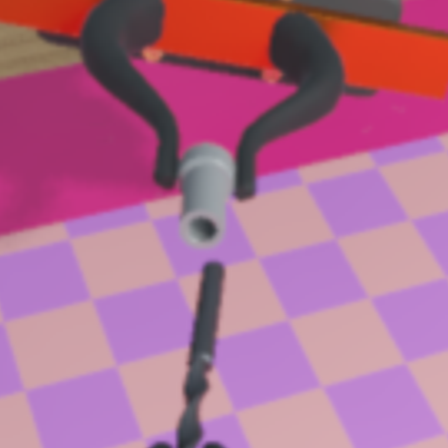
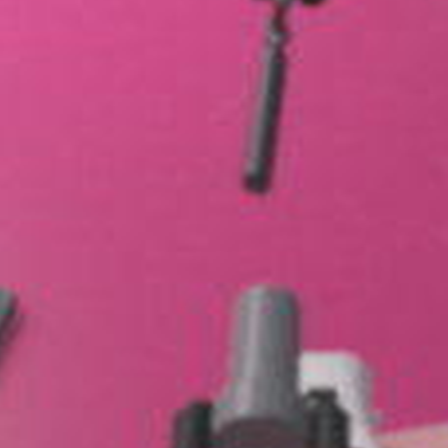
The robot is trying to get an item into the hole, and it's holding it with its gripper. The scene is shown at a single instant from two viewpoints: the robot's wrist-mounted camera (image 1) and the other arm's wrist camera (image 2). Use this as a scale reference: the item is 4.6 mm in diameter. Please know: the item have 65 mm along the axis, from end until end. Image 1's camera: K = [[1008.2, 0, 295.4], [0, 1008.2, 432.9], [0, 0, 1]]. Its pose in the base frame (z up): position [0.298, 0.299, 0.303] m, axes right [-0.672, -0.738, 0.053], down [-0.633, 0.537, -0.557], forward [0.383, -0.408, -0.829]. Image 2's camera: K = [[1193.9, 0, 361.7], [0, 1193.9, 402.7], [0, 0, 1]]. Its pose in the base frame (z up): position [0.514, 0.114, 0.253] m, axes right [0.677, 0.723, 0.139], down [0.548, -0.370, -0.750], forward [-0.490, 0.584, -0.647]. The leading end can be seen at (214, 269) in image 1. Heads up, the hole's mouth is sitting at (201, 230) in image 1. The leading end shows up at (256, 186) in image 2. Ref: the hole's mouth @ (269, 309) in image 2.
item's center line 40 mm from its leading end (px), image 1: (194, 407)
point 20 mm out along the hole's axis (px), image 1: (197, 290)
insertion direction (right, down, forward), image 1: [-0.02, -0.72, 0.69]
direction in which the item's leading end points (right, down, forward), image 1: [0.02, -0.67, 0.74]
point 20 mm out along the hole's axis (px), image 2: (276, 212)
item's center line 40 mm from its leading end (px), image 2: (281, 16)
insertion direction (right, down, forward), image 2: [0.00, 0.78, -0.63]
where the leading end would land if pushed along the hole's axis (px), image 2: (248, 282)
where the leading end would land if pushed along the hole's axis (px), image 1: (217, 210)
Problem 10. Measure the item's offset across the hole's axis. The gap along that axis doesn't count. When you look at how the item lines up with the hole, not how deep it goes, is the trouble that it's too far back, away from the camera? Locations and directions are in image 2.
No
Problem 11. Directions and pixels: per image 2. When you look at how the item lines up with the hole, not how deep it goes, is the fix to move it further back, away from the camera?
Yes
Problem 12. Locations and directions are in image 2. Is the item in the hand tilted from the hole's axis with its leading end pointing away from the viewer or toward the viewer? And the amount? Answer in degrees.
away, 4°
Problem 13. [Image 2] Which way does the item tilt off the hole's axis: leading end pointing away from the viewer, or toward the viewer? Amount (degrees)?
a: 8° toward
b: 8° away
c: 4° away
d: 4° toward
c
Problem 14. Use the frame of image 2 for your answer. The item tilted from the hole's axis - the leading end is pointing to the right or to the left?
left
